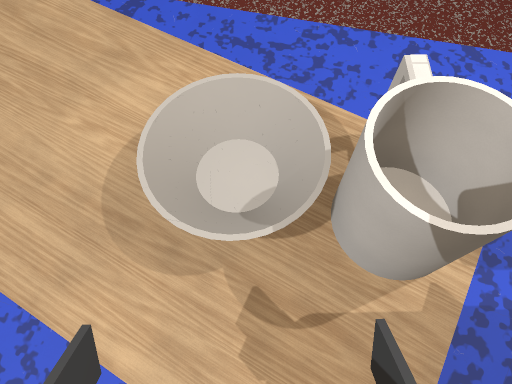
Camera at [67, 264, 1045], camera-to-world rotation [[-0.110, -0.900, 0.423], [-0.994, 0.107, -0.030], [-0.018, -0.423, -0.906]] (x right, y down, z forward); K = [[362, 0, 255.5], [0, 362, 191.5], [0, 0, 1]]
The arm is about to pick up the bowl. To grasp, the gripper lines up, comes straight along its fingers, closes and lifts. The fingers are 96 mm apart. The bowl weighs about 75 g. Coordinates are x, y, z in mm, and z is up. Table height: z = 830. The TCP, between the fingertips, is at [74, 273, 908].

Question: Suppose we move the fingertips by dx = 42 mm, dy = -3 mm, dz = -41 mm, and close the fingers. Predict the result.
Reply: The fingers miss it, and close on air.

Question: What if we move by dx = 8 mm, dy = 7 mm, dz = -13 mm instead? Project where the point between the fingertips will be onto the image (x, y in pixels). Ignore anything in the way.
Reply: [218, 326]

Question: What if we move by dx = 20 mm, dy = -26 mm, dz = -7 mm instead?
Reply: [297, 282]

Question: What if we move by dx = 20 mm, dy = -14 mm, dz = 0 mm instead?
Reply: [266, 282]

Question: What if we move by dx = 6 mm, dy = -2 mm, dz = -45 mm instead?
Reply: [244, 335]

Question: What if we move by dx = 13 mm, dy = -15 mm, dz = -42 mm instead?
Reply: [269, 314]

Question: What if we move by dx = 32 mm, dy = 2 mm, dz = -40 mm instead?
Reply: [230, 277]

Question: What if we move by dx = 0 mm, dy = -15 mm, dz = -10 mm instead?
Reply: [275, 341]
